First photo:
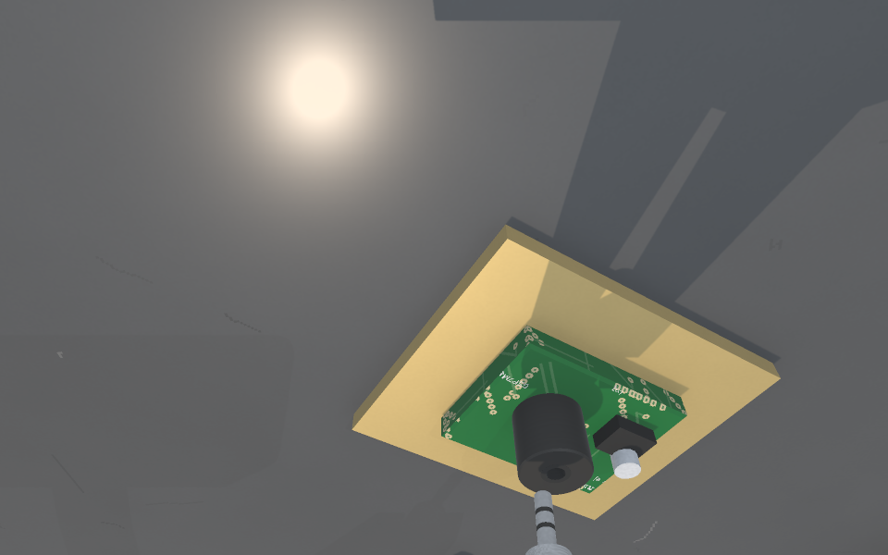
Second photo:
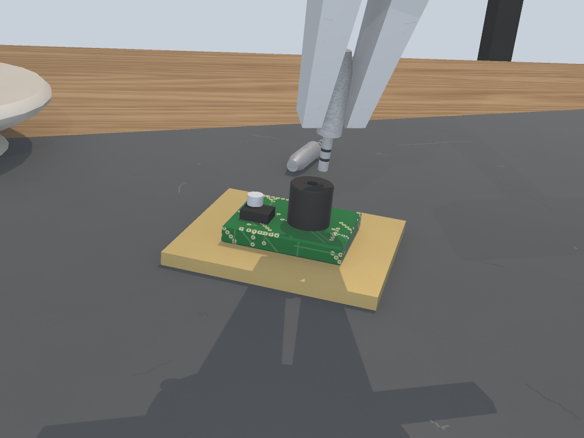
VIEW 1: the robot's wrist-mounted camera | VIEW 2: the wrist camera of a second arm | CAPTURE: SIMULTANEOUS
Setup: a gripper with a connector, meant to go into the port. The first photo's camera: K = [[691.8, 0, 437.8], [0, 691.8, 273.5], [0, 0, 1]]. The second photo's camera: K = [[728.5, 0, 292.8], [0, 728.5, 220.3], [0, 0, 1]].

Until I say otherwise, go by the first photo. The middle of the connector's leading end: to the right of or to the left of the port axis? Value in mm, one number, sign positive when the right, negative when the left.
-3.3
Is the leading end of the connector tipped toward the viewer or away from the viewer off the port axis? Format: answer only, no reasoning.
Away
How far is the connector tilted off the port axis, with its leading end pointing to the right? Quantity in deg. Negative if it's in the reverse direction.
2
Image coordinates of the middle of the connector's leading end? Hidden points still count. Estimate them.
[542, 493]
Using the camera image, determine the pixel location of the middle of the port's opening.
[556, 473]
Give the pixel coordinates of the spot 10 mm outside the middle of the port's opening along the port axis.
[562, 517]
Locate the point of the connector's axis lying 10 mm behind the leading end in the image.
[546, 538]
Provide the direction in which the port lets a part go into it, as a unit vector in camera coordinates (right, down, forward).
[0.00, -0.62, 0.79]
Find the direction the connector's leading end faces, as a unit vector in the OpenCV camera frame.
[0.05, -0.58, 0.82]
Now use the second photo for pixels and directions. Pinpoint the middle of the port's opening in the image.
[312, 183]
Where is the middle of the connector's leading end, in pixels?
[322, 170]
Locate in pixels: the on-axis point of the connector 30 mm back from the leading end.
[336, 88]
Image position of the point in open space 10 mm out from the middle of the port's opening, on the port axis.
[314, 156]
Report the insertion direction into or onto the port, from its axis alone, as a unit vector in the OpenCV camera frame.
[-0.08, 0.91, 0.40]
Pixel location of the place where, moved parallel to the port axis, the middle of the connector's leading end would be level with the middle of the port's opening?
[321, 183]
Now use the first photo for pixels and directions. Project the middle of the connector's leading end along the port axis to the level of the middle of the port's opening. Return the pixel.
[539, 474]
